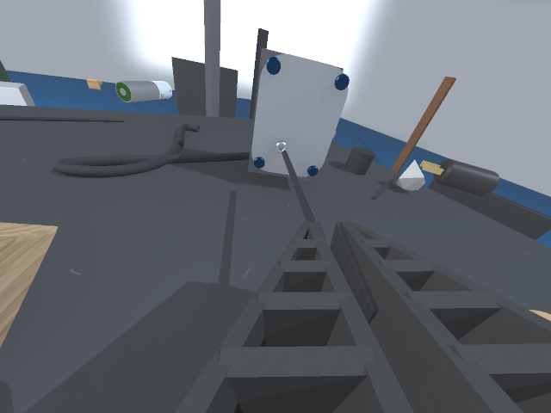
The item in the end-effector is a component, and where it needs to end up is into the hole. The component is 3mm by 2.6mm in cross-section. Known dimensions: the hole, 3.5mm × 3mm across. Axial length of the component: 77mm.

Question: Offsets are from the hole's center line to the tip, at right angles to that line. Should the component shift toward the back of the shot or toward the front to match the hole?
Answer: Toward the back
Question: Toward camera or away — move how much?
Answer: 1.0 mm away from the camera.
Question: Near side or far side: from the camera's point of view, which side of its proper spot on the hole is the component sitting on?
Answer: Near side
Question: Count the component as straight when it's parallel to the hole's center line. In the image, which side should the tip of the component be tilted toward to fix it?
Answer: Right
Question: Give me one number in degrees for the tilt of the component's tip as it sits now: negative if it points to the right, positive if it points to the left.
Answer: +3°
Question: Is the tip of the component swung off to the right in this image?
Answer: No.
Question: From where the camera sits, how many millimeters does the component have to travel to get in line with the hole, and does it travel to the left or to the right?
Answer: 0.9 mm, to the left
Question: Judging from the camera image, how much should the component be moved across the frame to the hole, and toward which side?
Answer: 0.9 mm toward the left
